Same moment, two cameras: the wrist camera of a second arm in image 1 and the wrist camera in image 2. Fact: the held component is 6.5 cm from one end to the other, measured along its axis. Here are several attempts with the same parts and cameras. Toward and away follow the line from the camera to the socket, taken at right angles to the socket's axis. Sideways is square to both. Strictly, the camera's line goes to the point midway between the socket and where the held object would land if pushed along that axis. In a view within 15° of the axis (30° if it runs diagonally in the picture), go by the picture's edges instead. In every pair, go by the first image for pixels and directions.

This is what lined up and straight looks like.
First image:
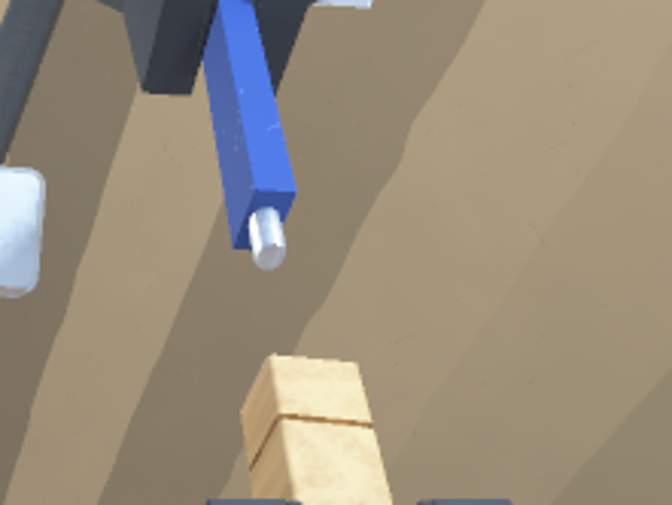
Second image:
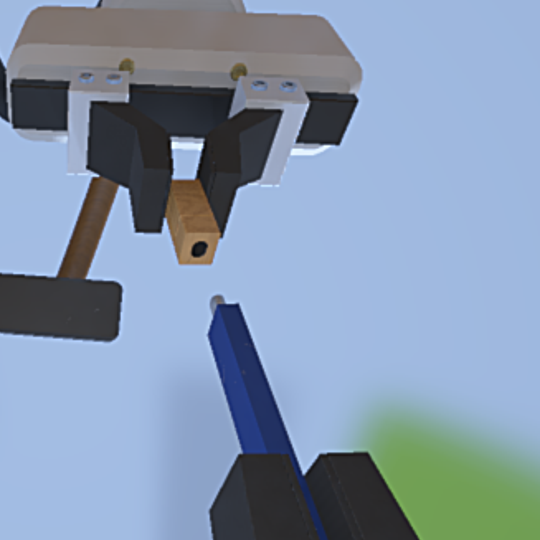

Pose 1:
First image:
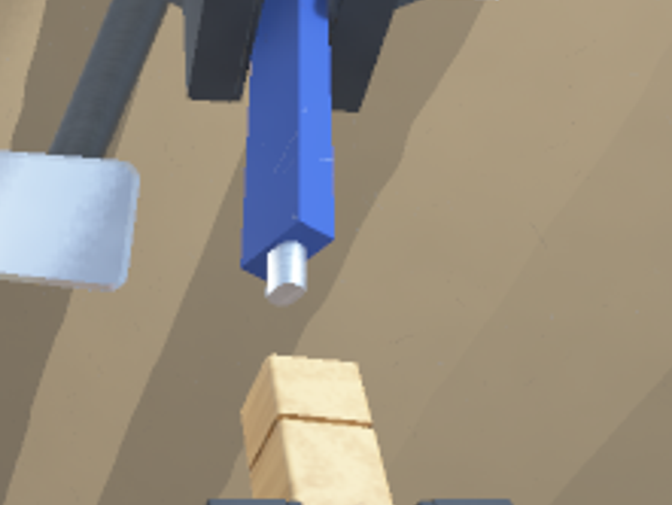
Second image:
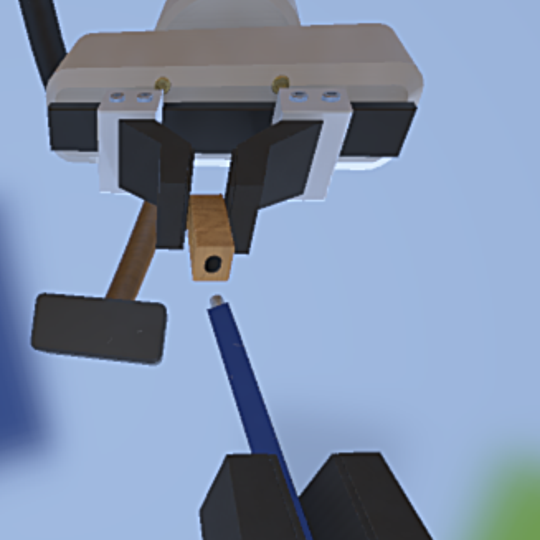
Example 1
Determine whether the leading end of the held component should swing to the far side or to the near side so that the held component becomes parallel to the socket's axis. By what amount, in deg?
0.0°
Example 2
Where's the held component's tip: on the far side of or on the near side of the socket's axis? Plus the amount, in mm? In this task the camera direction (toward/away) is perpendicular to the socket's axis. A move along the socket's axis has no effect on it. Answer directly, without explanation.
near side, 1.6 mm
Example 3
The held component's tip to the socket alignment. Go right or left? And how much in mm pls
left, 0.7 mm
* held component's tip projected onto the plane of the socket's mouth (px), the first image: (302, 378)
